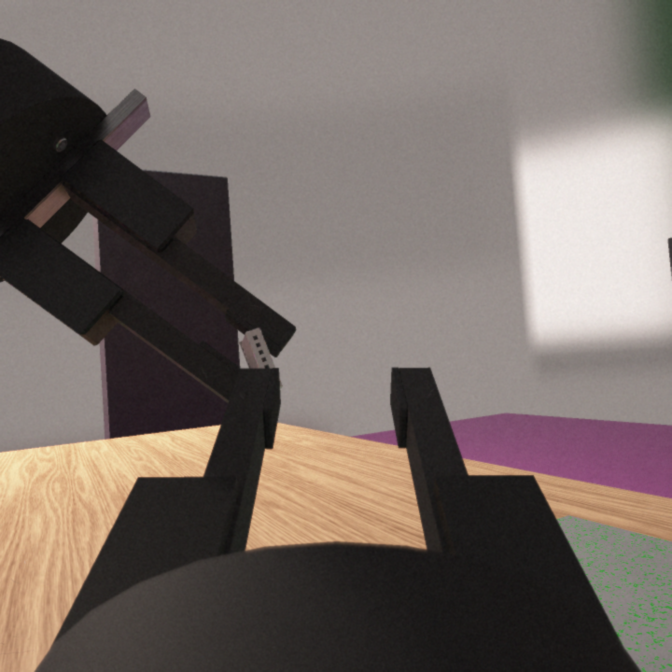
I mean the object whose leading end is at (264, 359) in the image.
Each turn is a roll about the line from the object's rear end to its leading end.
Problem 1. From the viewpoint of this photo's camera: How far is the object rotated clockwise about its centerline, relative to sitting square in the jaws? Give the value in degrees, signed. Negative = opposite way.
32

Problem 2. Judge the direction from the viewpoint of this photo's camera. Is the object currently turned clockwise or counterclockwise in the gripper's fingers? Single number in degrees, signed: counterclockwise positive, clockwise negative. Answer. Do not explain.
-32

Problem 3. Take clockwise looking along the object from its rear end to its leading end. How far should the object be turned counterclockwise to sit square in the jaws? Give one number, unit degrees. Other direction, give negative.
-32

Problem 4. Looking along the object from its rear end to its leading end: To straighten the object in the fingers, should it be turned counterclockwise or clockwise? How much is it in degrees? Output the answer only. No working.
32° clockwise
